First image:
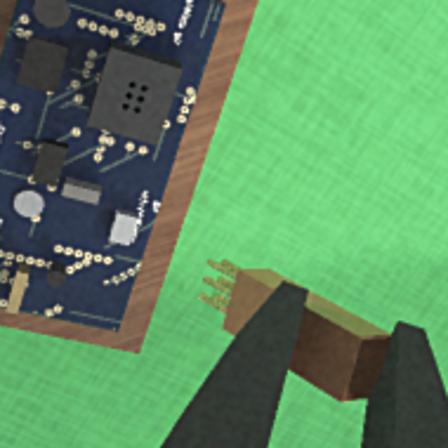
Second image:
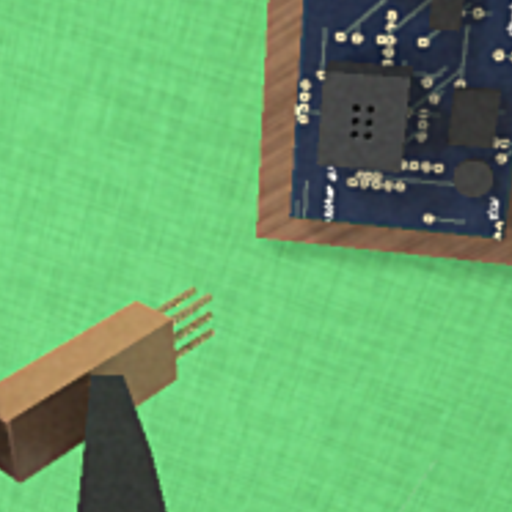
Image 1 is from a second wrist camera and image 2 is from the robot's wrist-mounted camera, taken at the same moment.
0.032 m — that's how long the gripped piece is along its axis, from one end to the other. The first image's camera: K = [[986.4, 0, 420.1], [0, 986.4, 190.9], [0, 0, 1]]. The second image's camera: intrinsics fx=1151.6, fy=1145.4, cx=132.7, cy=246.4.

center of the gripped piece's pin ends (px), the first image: (212, 278)
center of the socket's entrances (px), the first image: (134, 97)
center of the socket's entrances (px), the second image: (362, 122)
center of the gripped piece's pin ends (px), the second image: (203, 311)
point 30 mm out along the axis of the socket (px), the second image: (345, 175)
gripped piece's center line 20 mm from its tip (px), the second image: (79, 388)
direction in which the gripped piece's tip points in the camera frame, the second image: [0.72, -0.40, 0.57]
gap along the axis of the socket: 0.0854 m
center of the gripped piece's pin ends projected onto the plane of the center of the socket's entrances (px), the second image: (301, 114)
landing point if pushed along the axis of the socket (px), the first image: (184, 115)
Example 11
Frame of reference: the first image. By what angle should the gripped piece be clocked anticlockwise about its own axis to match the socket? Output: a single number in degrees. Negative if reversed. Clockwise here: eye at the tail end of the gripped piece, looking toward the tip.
-1
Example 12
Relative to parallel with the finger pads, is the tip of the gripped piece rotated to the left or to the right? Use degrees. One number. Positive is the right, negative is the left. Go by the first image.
-46
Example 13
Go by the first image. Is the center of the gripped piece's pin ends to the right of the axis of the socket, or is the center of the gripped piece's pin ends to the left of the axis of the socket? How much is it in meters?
right, 0.0103 m
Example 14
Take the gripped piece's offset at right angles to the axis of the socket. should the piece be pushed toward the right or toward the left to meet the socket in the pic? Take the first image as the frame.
toward the left
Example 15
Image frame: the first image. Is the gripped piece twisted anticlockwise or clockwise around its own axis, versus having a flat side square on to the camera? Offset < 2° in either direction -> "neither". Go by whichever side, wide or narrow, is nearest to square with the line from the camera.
anticlockwise
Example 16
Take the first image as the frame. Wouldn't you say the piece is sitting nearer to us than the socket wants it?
No
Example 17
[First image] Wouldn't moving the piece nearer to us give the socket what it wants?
Yes
